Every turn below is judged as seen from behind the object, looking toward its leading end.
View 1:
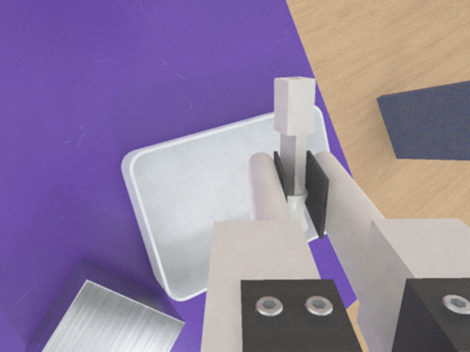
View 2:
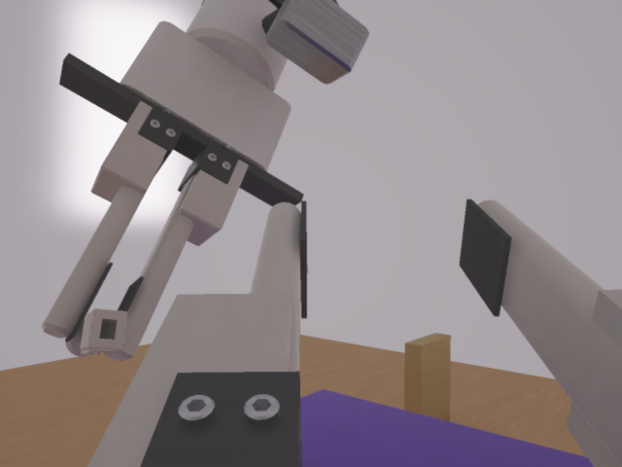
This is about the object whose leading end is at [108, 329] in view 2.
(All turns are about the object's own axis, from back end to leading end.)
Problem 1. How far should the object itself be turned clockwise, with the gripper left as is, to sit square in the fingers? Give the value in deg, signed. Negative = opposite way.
-18
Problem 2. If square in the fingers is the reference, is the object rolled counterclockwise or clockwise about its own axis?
Clockwise
